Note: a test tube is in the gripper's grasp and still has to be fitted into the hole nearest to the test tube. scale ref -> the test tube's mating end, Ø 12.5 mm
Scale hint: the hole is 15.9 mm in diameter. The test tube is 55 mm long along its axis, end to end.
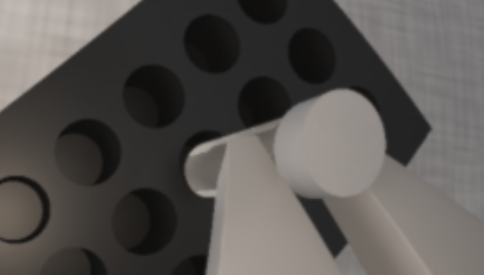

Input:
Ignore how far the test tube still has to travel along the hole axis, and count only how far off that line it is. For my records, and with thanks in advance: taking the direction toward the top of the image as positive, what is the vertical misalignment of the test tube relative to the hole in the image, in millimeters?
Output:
-1.7 mm

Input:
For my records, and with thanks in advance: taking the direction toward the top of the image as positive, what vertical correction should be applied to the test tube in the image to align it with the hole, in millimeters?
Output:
+1.7 mm

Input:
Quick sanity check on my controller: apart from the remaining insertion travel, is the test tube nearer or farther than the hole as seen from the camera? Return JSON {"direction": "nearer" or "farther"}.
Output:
{"direction": "nearer"}

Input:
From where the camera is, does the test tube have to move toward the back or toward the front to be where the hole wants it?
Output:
back

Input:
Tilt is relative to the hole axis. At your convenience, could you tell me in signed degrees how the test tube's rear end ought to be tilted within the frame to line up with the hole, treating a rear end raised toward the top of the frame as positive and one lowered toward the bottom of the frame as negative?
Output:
+2°

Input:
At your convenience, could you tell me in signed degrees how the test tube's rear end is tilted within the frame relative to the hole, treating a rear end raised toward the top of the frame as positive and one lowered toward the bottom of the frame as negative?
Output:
-2°
